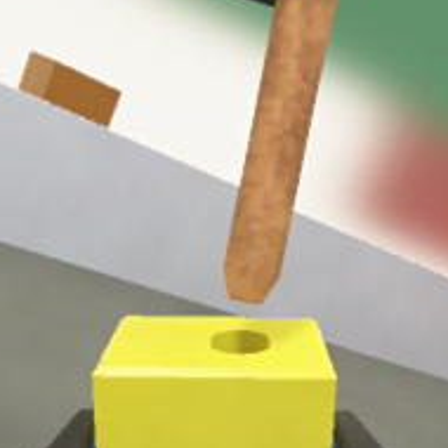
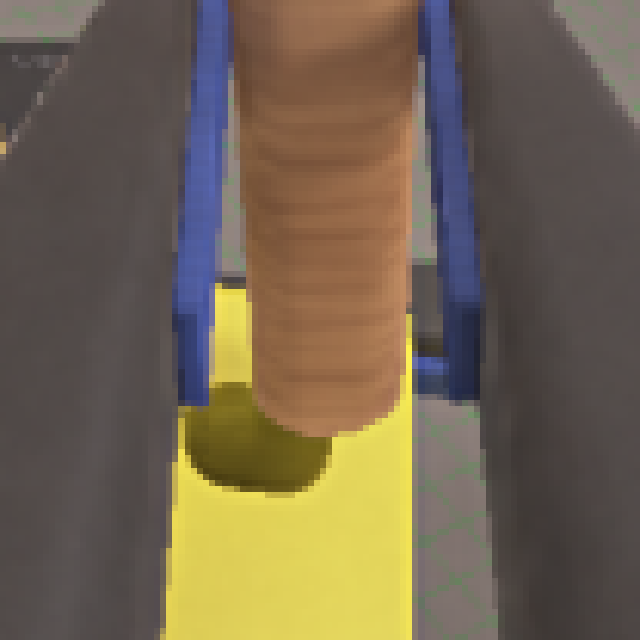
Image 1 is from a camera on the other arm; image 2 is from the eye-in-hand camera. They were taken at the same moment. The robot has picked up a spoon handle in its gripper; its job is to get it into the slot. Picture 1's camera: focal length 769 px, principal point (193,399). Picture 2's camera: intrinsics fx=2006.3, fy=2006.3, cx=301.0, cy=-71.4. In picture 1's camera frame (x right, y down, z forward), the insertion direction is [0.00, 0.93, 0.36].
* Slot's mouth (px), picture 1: (240,341)
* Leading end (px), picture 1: (245,300)
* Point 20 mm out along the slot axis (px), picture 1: (242,204)
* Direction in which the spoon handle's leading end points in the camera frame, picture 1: [-0.19, 0.98, 0.07]
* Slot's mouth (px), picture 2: (256,437)
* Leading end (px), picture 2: (329,408)
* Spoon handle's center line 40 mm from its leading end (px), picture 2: (325,91)
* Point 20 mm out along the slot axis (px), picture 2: (330,354)
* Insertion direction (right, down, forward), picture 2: [-0.28, 0.51, 0.82]
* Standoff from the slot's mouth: 7.2 mm
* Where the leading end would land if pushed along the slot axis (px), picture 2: (303,436)
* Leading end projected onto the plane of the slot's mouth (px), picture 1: (244,349)

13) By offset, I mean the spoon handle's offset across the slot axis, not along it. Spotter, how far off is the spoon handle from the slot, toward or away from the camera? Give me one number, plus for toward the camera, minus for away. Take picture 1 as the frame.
+3.8 mm

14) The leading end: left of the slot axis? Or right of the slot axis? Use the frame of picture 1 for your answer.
Right

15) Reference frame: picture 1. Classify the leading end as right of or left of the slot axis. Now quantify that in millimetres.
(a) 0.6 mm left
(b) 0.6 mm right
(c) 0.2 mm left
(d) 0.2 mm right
b

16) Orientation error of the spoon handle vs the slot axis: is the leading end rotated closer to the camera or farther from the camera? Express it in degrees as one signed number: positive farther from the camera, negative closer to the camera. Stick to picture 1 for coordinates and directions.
-18

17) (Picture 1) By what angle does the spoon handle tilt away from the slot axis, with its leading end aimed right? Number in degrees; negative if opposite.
-10

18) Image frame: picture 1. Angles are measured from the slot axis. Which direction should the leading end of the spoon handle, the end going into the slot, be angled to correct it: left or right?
right

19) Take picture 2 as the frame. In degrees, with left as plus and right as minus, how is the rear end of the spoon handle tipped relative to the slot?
+17°

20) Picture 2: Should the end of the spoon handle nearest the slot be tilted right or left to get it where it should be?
left

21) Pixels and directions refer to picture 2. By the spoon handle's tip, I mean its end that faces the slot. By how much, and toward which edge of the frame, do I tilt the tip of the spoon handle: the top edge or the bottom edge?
11° toward the top edge

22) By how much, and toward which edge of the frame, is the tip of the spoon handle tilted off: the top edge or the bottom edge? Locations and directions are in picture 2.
11° toward the bottom edge

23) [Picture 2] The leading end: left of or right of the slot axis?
Right

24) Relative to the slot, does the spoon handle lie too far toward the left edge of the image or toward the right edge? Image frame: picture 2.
It lies too far toward the right edge.
